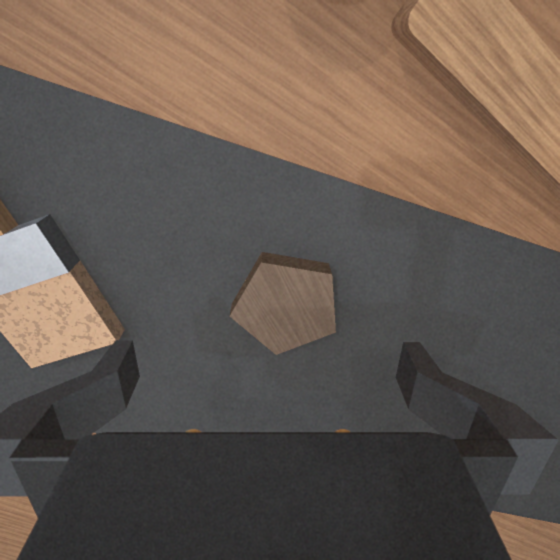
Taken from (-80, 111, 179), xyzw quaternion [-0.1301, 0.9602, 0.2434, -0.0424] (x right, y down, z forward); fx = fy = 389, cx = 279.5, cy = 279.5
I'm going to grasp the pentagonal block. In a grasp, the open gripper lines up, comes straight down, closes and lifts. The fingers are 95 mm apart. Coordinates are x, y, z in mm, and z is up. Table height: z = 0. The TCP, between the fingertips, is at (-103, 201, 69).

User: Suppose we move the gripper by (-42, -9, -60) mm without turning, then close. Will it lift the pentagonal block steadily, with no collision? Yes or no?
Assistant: No

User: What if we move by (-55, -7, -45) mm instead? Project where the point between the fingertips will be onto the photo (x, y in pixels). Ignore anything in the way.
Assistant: (385, 310)

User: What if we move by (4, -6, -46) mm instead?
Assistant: (265, 281)

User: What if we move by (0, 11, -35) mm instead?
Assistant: (263, 328)

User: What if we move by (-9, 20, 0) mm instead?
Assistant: (277, 403)
